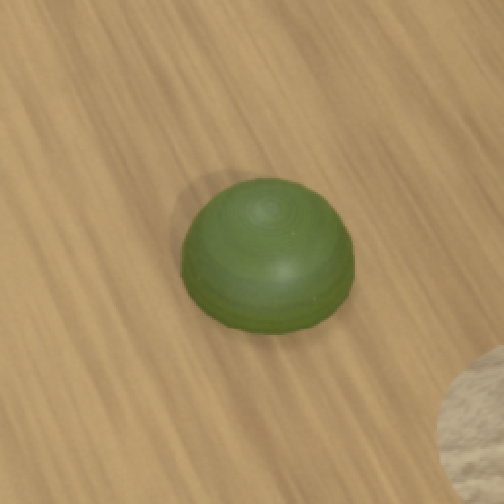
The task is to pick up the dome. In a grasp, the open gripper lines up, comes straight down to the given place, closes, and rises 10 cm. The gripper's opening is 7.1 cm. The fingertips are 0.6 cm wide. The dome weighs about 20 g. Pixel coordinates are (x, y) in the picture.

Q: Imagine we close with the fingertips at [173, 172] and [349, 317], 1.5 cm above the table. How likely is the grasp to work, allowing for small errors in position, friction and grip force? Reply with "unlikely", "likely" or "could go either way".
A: could go either way
